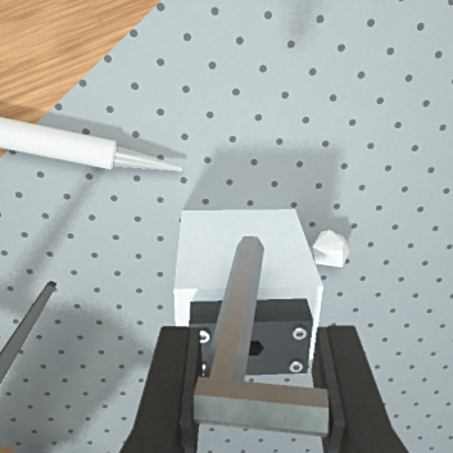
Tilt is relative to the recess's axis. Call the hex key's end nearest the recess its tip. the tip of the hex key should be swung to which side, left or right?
left
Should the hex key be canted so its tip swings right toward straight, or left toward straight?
Left
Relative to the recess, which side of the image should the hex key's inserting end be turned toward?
Left
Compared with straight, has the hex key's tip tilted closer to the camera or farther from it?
Farther from the camera.
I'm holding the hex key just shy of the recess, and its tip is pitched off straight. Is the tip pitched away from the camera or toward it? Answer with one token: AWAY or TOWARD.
AWAY
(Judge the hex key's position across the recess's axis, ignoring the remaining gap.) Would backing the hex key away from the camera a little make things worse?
No
